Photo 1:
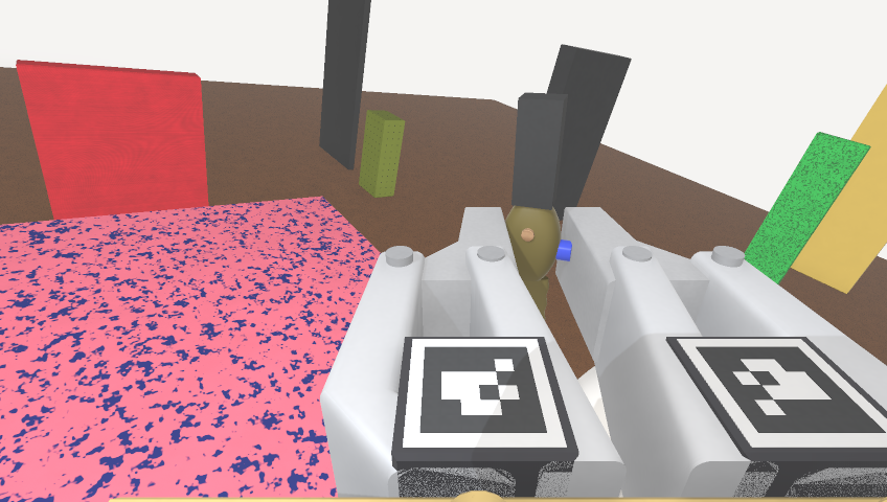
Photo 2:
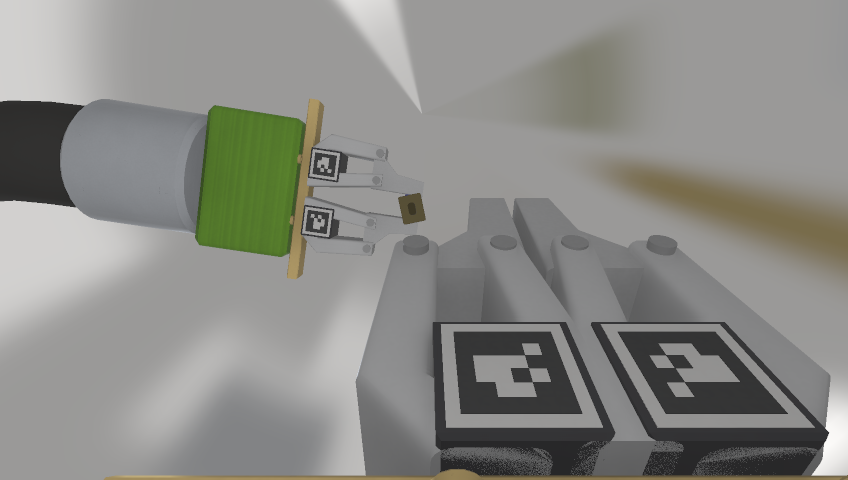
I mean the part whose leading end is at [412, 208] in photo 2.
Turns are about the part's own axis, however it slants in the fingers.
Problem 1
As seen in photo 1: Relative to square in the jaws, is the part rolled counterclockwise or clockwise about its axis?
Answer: clockwise

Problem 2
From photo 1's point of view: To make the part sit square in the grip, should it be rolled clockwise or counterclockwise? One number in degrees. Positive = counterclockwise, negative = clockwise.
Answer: 20

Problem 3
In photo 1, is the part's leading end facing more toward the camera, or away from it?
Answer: away
